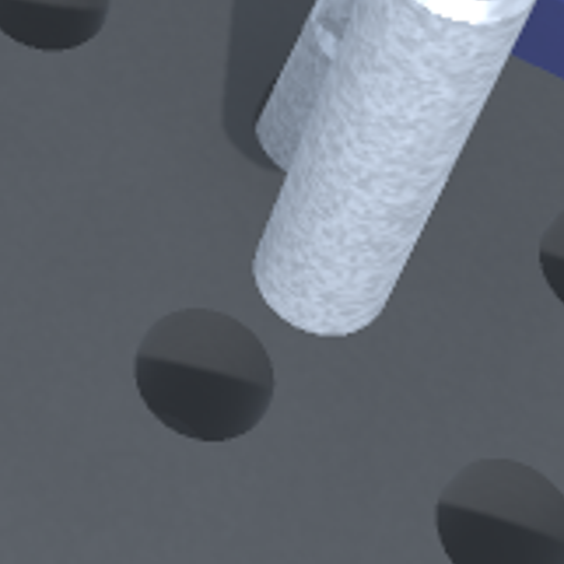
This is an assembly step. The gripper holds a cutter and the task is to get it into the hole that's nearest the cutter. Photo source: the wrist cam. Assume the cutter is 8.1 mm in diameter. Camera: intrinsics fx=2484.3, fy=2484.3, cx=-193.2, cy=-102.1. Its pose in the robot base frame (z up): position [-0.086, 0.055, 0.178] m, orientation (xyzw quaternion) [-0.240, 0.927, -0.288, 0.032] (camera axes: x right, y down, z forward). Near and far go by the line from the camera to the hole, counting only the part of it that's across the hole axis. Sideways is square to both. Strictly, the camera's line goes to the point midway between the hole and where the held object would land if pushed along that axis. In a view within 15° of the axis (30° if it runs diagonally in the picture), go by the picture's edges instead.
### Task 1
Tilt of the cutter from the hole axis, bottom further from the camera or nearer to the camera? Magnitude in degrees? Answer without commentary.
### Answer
Nearer, 4°

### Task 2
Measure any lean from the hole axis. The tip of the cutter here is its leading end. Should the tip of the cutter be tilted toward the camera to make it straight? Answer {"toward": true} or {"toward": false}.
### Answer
{"toward": false}

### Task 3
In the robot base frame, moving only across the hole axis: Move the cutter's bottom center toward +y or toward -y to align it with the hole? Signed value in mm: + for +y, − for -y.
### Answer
-1

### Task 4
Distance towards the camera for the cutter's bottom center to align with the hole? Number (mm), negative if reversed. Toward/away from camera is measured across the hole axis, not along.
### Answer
-1

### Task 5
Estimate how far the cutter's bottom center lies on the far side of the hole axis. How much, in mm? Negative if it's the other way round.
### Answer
-1

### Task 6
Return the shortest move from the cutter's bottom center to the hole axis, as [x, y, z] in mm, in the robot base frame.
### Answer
[3.3, -0.8, 0.0]

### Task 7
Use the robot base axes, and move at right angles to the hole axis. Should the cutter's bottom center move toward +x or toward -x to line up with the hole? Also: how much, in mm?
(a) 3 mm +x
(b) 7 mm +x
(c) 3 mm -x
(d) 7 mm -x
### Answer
a

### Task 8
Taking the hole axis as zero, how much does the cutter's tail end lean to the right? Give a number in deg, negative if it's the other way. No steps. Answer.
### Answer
-3

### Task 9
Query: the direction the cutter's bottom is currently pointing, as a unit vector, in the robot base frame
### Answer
[-0.05, 0.07, -1.00]

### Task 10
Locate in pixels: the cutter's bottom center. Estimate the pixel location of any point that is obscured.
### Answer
x=318, y=281

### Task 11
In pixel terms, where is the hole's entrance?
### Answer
x=204, y=373

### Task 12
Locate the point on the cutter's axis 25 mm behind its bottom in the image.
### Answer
x=424, y=44

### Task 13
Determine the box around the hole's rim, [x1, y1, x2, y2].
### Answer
[134, 308, 274, 440]

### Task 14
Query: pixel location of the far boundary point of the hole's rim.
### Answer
x=235, y=319

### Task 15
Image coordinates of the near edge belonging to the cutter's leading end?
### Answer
x=295, y=321

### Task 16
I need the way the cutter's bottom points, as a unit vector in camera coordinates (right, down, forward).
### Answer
[-0.06, 0.62, 0.78]

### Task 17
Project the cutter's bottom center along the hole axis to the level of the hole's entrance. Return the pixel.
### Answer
x=244, y=406

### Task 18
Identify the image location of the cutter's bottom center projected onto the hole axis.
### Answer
x=273, y=246

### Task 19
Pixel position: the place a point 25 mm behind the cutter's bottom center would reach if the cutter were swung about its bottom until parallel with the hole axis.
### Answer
x=437, y=80

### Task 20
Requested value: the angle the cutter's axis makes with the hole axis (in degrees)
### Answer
5°
